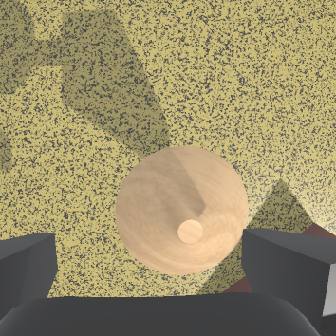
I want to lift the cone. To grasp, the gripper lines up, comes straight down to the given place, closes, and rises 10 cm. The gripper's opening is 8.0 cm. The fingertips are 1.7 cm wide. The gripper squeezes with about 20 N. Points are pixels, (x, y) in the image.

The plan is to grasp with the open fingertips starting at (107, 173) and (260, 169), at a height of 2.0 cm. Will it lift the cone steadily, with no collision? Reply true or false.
false
